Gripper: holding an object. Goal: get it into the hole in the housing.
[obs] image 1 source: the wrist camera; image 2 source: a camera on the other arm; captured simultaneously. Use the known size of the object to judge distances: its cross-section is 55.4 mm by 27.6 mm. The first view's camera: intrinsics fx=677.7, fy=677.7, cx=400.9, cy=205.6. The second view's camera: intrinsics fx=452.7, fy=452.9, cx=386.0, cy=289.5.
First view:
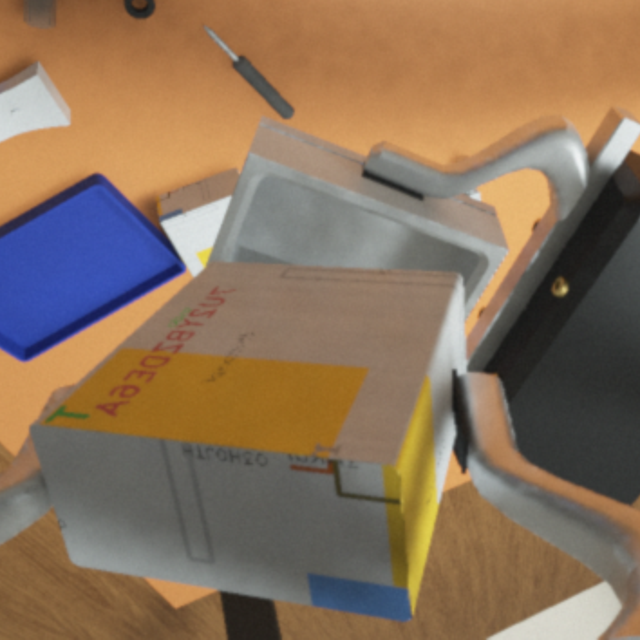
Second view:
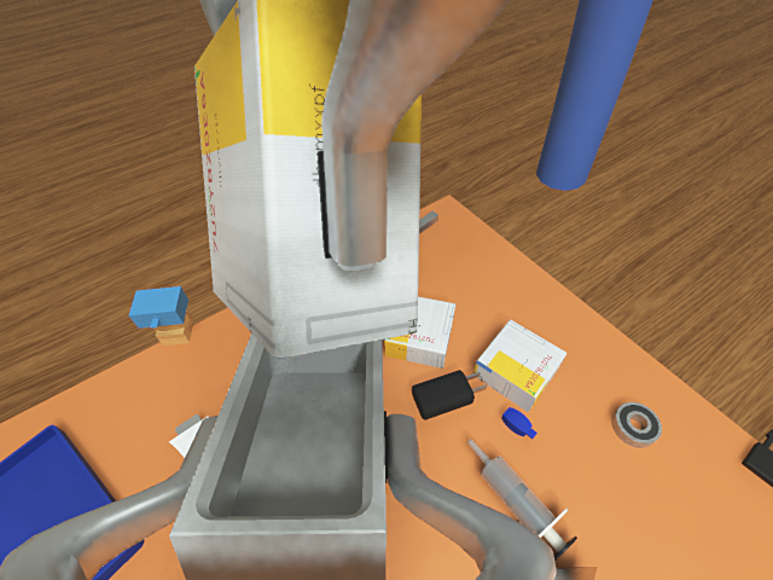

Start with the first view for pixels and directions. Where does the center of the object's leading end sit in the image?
(335, 324)

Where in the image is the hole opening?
(353, 268)

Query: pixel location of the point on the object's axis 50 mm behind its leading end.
(227, 502)

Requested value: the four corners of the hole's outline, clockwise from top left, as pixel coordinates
(260, 177), (484, 259), (432, 346), (221, 276)

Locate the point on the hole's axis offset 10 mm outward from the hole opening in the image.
(352, 292)

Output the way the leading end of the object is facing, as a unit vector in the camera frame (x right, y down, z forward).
[0.23, -0.36, 0.90]

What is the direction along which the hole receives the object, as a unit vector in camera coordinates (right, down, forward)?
[-0.04, -0.48, 0.88]

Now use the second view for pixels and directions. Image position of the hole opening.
(303, 400)

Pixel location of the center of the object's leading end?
(299, 308)

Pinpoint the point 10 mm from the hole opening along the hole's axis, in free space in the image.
(300, 368)

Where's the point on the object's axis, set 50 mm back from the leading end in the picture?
(289, 65)

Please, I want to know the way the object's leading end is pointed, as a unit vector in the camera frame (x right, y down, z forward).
[0.00, 0.97, 0.22]

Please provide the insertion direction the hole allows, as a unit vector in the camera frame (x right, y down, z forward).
[-0.01, 0.87, 0.50]

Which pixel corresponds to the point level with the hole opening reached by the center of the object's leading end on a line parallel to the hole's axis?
(307, 390)

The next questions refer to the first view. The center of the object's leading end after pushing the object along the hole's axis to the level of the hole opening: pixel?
(340, 261)

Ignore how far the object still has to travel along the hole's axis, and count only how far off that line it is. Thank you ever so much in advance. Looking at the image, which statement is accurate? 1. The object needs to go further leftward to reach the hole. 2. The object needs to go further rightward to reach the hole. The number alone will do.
2

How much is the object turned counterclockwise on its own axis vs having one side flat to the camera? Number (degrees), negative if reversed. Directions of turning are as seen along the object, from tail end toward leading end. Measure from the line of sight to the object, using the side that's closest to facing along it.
33

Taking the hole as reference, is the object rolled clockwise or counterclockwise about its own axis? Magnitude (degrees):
counterclockwise, 29 degrees

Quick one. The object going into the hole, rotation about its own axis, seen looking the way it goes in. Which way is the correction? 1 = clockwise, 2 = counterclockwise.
1

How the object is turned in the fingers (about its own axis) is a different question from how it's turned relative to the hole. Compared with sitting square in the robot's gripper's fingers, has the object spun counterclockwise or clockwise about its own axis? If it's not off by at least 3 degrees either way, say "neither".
counterclockwise

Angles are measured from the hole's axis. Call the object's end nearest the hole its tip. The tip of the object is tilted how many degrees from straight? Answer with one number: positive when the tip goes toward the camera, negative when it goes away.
-6°

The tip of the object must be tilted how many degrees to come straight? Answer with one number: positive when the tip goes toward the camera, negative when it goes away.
+6°

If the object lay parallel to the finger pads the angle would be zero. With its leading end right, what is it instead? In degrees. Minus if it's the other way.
16

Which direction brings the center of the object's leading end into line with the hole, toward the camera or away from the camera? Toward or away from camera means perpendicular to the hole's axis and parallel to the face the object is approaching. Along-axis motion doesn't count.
away

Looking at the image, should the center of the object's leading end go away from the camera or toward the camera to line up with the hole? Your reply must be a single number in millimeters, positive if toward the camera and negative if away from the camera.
-1.7

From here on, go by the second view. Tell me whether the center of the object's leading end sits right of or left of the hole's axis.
right

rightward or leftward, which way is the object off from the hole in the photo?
rightward

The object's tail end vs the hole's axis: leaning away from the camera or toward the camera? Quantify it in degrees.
away, 17 degrees

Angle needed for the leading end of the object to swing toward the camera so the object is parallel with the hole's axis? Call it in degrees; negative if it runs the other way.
-17

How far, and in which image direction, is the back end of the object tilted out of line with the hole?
3° to the right

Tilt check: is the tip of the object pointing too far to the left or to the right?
left
